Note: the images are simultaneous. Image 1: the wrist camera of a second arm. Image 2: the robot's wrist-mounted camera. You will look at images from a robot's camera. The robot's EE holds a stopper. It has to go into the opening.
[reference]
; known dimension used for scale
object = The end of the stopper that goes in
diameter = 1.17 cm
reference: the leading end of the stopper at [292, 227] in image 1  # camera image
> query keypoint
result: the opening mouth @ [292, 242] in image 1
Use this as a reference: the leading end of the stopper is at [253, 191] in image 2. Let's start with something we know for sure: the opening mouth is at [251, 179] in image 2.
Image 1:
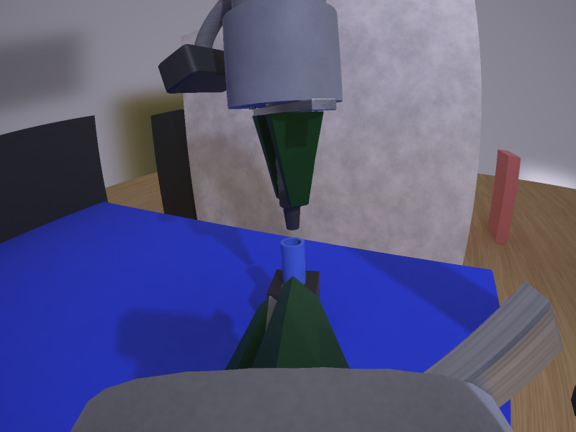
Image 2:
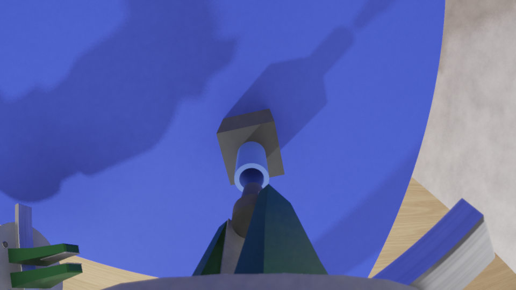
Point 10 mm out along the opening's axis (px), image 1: [291, 229]
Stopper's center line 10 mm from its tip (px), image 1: [292, 214]
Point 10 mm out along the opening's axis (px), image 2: [251, 188]
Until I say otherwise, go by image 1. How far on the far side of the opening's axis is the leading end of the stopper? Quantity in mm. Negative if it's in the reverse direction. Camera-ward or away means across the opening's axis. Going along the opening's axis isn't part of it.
0.3
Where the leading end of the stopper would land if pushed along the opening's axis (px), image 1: [293, 241]
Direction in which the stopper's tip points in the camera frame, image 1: [0.06, 0.93, 0.35]
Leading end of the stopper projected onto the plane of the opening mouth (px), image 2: [252, 180]
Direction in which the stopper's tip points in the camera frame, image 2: [-0.02, -0.31, 0.95]
